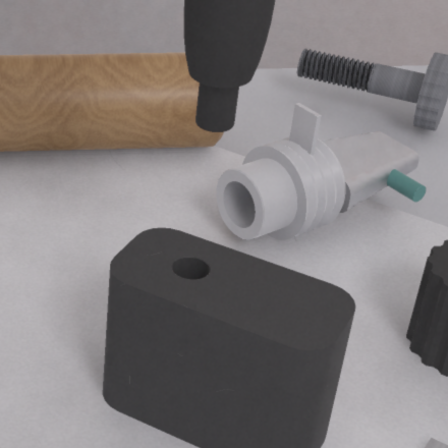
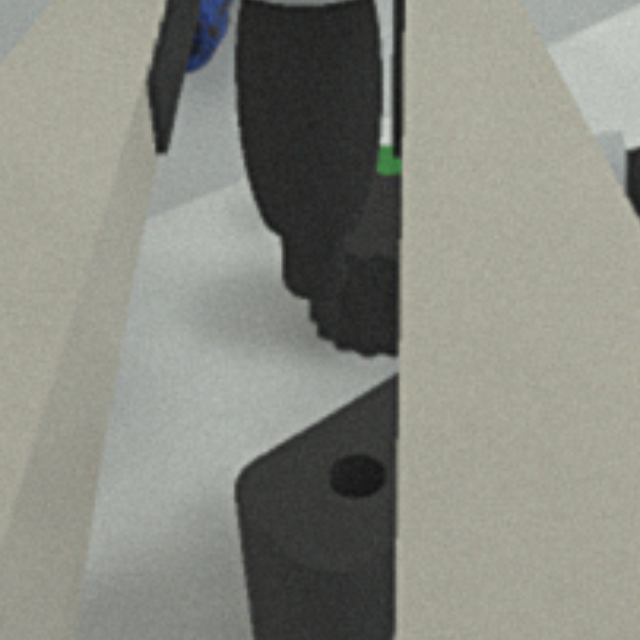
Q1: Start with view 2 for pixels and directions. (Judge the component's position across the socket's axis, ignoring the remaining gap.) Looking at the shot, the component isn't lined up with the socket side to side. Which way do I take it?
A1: Right
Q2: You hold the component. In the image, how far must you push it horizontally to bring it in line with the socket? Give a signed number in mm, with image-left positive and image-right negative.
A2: -4.0 mm
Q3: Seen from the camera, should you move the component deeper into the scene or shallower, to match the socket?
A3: Shallower
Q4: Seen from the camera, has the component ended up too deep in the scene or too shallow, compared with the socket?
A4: Too deep
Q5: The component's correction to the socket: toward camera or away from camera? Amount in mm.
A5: Toward camera, 3.8 mm.
